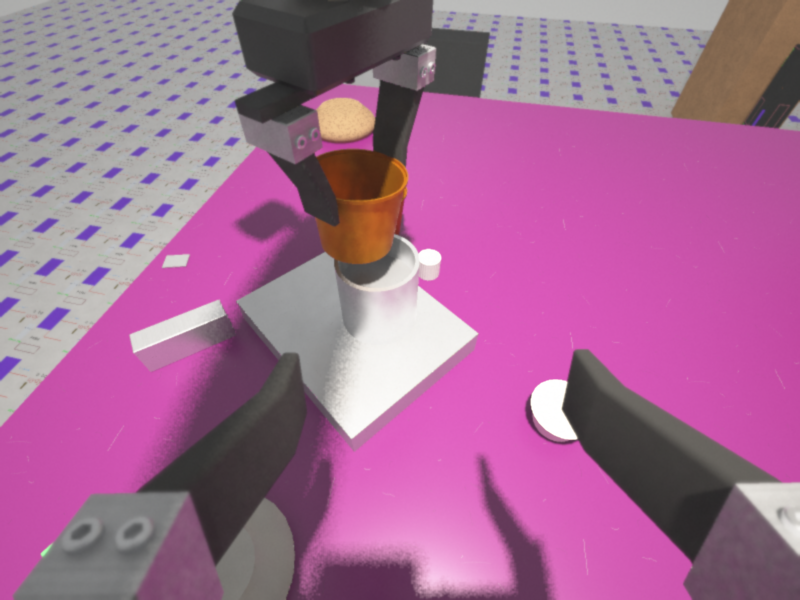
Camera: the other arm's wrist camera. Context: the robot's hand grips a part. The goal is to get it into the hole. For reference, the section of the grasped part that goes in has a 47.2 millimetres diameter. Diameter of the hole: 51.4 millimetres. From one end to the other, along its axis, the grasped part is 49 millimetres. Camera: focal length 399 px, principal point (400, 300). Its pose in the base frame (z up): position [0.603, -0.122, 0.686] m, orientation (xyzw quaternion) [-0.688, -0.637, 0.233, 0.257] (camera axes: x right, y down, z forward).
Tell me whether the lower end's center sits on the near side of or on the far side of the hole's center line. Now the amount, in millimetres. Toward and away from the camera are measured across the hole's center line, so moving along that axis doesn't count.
Far side, 11.4 mm
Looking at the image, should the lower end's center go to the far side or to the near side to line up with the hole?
Near side
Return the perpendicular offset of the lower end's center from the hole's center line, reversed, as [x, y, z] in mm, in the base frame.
[11.1, 12.6, 0.0]
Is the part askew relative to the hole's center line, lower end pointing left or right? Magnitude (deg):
Left, 4 degrees
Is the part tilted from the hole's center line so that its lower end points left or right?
Left
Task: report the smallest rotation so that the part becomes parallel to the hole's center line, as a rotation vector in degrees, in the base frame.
[4, 3, 0]
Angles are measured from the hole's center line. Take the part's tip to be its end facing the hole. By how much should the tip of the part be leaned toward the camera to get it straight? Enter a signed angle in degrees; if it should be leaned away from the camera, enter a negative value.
-3°
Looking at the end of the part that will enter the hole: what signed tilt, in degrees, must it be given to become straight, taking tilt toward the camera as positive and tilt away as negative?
-3°
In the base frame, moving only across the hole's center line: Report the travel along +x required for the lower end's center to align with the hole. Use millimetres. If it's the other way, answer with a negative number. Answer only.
+11.1
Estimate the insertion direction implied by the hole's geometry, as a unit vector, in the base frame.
[0.00, 0.00, -1.00]
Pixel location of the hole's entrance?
(376, 259)
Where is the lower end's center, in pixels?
(356, 240)
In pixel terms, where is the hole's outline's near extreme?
(379, 288)
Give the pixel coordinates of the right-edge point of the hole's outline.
(415, 257)
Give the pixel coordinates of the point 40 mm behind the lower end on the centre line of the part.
(356, 187)
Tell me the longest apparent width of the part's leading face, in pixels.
71 px
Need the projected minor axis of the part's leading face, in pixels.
44 px
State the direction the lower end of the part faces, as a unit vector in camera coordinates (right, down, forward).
[-0.07, 0.69, 0.72]
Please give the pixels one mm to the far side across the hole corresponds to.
1.0
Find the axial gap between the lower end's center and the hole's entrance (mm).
7.7 mm
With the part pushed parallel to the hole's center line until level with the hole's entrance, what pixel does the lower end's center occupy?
(357, 249)
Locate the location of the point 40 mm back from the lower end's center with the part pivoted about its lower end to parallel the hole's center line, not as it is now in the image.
(351, 189)
